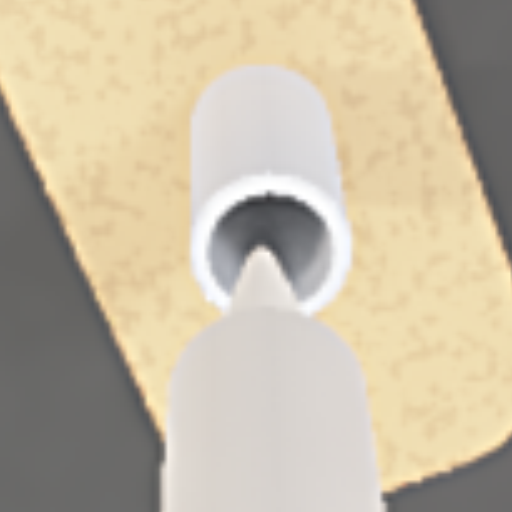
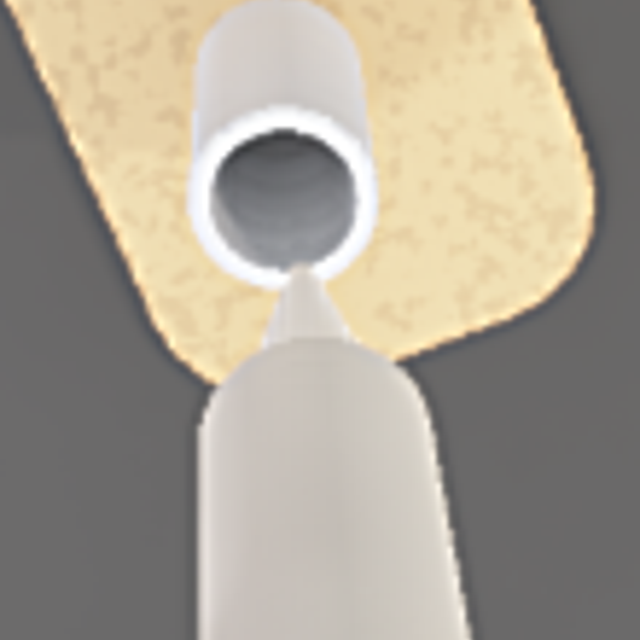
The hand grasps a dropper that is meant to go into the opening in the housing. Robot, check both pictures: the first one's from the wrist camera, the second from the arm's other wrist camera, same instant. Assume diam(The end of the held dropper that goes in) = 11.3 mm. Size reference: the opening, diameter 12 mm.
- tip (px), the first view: [261, 260]
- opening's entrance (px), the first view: [270, 252]
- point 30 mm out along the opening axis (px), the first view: [282, 391]
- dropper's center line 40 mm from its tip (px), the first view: [270, 460]
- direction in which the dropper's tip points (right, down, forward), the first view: [-0.04, -0.45, 0.89]
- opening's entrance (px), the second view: [284, 201]
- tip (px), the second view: [301, 277]
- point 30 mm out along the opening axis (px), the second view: [291, 345]
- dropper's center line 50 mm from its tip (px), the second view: [329, 591]
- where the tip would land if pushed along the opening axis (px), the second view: [298, 236]
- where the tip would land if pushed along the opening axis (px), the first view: [258, 223]

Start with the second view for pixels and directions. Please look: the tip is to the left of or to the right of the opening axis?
right

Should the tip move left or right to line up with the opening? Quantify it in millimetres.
left, 1.0 mm

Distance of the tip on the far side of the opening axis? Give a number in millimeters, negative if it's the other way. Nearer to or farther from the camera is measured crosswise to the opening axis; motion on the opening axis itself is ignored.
3.0

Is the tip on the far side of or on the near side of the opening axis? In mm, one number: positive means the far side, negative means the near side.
3.0

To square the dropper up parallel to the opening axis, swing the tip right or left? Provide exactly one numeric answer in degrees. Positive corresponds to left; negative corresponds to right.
-0.6

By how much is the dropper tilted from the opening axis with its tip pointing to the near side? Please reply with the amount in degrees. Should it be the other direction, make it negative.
1.0

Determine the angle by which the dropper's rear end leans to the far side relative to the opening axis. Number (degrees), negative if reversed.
1.0

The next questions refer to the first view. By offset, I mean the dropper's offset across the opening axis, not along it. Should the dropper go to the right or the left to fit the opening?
It should go to the right.

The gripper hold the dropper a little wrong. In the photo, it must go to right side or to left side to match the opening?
Right side
